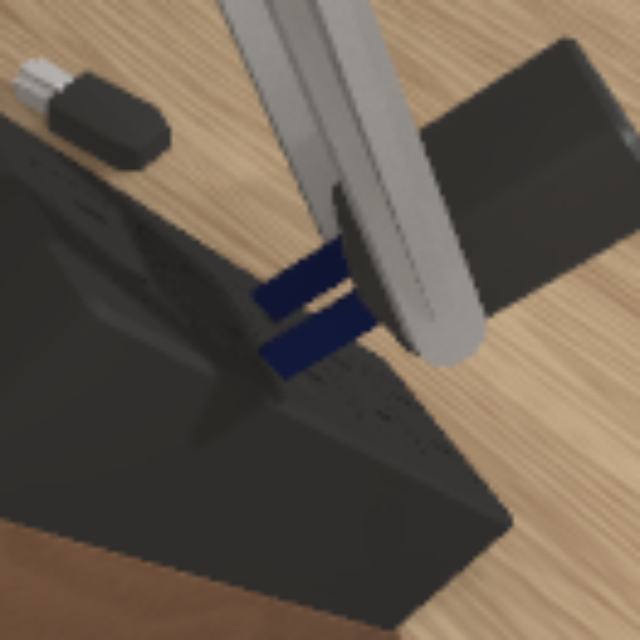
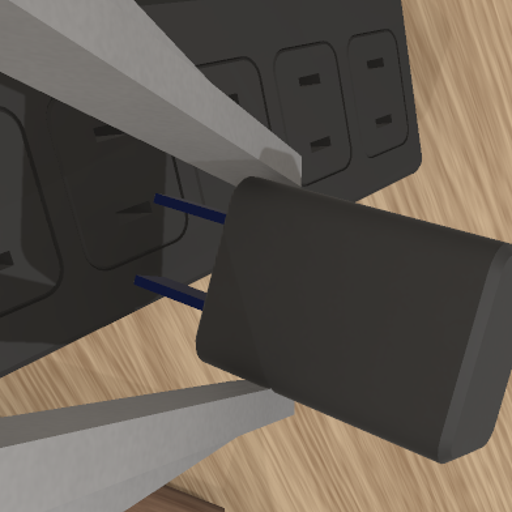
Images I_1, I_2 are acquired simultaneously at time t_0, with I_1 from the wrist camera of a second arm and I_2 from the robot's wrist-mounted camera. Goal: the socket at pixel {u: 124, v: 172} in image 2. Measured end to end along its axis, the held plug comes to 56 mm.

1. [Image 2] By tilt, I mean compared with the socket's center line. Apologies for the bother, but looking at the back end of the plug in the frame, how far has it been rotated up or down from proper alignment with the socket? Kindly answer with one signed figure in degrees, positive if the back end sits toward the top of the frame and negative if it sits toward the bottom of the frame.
-13°
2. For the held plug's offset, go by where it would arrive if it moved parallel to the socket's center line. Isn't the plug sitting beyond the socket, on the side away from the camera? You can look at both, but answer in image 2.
Yes
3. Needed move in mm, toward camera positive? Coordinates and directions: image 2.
3 mm
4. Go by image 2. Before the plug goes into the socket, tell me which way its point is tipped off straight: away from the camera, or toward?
Toward
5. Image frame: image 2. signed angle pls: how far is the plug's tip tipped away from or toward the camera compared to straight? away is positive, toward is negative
-4°
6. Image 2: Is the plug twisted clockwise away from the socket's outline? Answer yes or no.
Yes
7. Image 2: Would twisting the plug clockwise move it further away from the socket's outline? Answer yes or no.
Yes
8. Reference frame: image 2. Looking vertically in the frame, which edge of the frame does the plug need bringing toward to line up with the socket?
The top edge
